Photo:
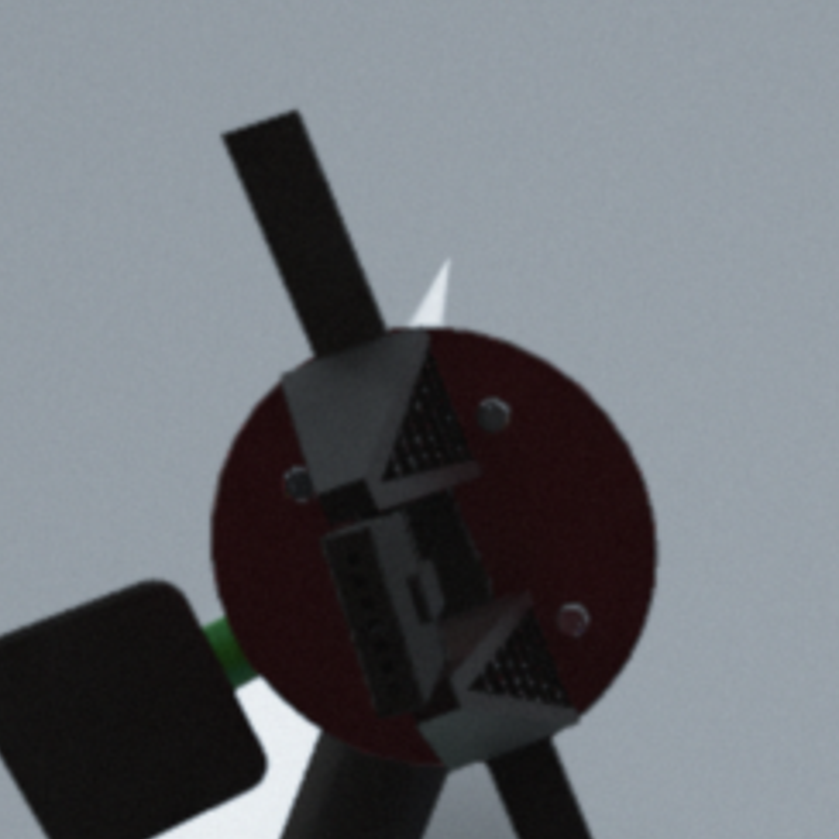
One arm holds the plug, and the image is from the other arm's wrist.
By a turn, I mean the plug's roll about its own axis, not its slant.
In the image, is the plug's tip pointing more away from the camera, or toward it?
toward
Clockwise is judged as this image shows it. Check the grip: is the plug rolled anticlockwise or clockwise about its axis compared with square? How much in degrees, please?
clockwise, 6°
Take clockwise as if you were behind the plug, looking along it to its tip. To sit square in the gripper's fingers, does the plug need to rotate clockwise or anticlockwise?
clockwise
